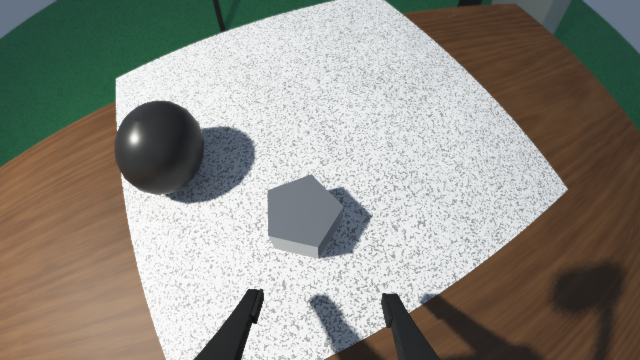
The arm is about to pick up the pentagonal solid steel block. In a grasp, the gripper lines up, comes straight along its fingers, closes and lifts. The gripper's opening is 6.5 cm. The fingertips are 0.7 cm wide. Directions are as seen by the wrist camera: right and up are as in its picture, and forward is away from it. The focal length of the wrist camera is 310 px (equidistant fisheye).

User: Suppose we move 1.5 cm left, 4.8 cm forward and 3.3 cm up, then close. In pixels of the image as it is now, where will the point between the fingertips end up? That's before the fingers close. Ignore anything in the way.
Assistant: [299, 225]

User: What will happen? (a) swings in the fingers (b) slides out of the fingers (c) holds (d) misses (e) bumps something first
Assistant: c
